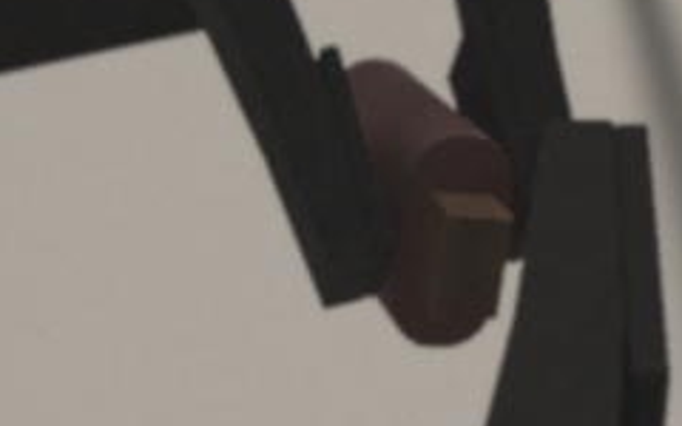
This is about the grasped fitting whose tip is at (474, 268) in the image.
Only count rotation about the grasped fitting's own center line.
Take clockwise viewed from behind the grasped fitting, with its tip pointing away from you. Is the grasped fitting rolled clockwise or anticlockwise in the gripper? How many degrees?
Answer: 16° anticlockwise

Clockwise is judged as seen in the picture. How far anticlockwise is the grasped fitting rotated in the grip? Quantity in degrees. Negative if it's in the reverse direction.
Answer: -16
